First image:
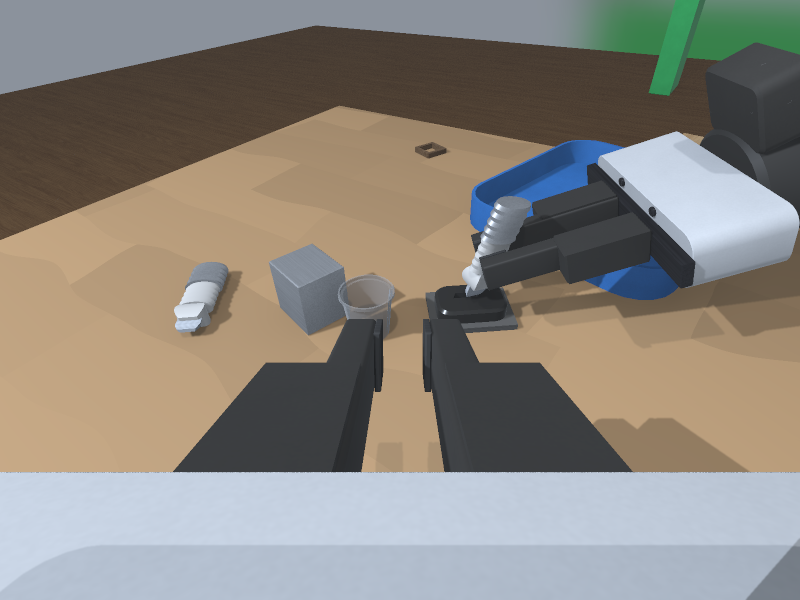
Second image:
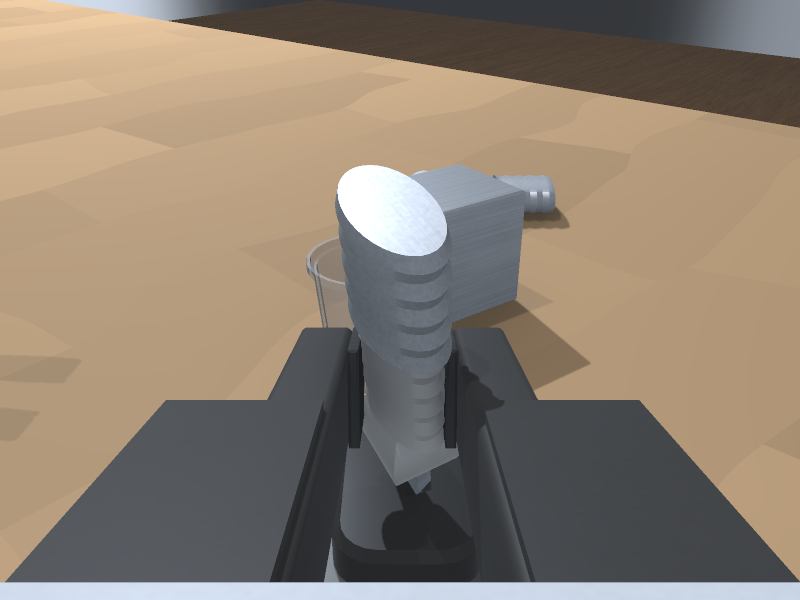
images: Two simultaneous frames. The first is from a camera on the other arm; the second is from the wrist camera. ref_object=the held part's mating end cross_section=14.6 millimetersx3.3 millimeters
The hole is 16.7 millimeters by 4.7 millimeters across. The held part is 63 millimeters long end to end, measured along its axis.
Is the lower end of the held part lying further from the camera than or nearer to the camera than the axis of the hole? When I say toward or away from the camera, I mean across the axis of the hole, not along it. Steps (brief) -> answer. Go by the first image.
The first image: bottom at (472, 294), hole at (466, 294)
The second image: bottom at (408, 470), hole at (418, 466)
Let g be the gap along the axis, d the offset away from the first image's camera, and s the offset to the right in the first image
s ≈ 3.6 mm
In the first image it looks 0.8 mm out along the axis: 0.79 g + 0.62 d - 0.01 s = 0.8
In the second image it looks -1.9 mm across the axis (right is positive): 0.98 d - 0.2 s = -1.9
Solving: g = 2.0 mm, d = -1.2 mm
Final answer: nearer

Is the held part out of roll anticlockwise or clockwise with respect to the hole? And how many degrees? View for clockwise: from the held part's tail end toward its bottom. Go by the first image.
anticlockwise, 27 deg

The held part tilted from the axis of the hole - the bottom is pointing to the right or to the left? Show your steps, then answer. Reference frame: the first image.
Bottom at (472, 294)
50 mm back along its center line: (504, 223)
If it were straight, that would be at (478, 219)
The difference has a component of 26.1 px to the right
At about 1.92 px/mm, that's 26.1 / 1.92 = 13.6 mm
Its tail end leans asin(13.6 / 50) = 16° that way, so its bottom points to the left
Final answer: left
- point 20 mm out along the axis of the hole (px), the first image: (468, 267)
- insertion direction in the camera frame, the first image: [0.03, 0.78, 0.63]
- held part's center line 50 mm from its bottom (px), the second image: (395, 278)
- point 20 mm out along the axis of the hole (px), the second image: (420, 382)
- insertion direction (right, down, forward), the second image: [-0.01, 0.88, 0.48]
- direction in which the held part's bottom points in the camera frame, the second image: [0.04, 0.72, 0.69]
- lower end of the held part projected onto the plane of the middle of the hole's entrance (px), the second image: (408, 478)
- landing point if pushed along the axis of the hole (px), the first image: (472, 296)

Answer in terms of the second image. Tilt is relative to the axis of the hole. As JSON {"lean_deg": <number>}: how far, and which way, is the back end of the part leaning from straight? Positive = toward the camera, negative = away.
{"lean_deg": 16}

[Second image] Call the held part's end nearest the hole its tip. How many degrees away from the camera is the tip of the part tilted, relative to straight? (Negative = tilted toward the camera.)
16°
